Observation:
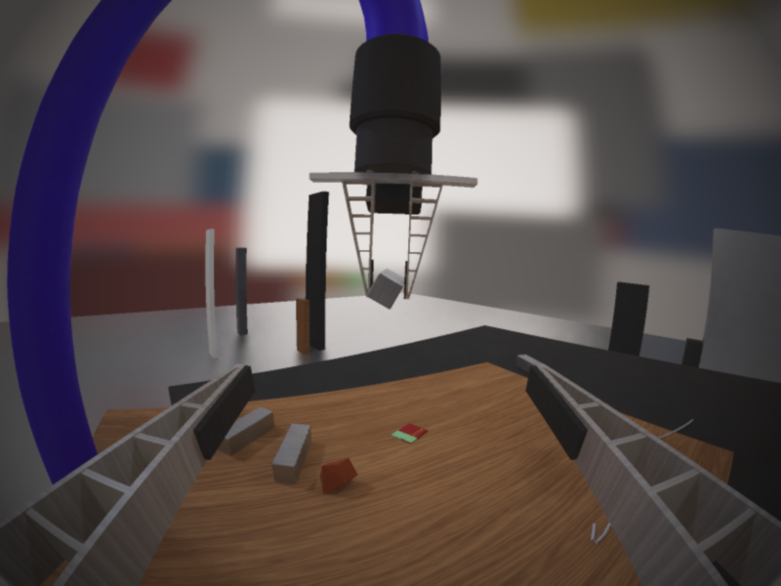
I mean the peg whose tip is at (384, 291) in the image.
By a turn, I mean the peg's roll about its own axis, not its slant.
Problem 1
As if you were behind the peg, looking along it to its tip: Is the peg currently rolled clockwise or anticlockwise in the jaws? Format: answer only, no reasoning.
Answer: anticlockwise
